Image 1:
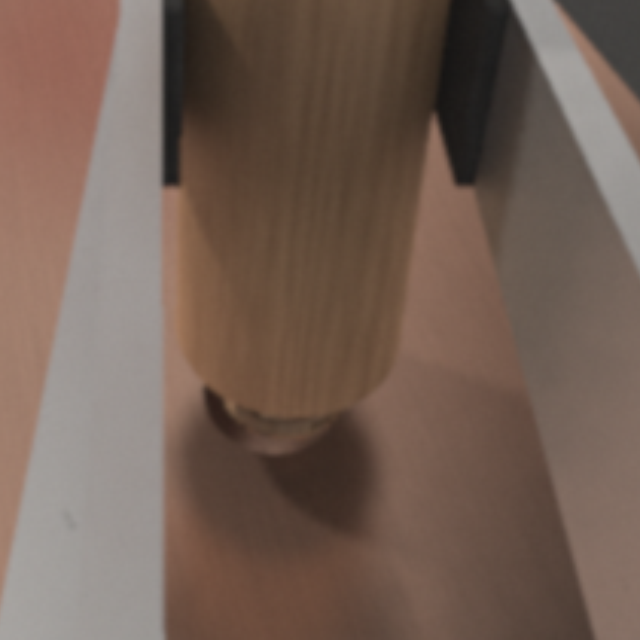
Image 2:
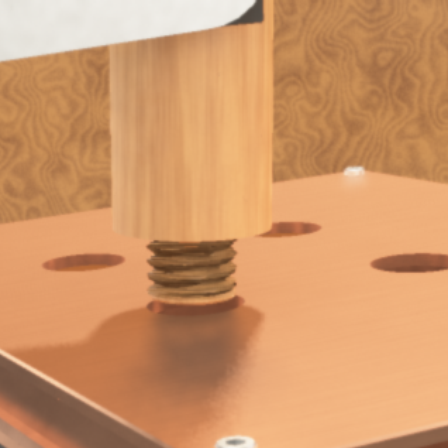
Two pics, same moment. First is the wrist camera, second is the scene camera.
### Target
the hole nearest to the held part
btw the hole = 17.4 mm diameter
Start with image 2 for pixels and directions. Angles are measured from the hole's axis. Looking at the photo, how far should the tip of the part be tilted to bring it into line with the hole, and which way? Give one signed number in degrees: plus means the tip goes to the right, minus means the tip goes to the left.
3°
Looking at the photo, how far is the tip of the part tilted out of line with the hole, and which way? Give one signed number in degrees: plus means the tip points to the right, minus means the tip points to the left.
-3°
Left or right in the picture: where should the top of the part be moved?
Left
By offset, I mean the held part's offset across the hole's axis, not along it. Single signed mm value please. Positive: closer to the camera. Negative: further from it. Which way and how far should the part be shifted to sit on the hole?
-1.5
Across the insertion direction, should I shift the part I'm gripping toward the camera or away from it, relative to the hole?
I should shift it away from the camera.
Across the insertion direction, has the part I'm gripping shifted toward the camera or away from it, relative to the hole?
It has shifted toward the camera.
